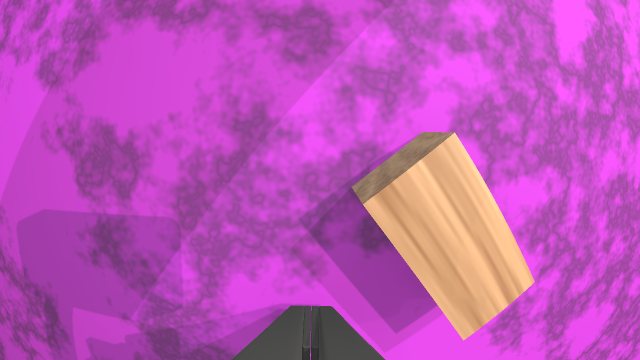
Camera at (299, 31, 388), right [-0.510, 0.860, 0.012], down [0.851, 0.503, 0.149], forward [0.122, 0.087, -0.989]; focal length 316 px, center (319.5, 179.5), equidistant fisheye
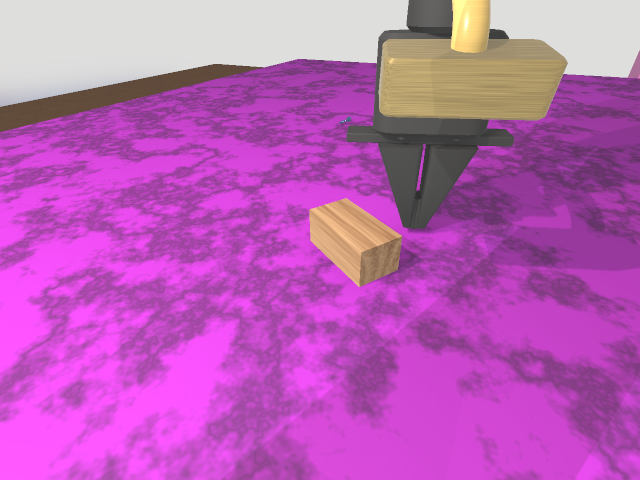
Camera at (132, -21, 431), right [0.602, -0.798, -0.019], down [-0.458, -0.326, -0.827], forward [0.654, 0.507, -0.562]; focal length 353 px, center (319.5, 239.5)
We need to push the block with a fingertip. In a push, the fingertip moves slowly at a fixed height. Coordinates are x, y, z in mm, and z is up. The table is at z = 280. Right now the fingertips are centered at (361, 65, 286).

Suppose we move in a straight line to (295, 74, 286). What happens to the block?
It slides, and turns clockwise by about 40° (seen from above).
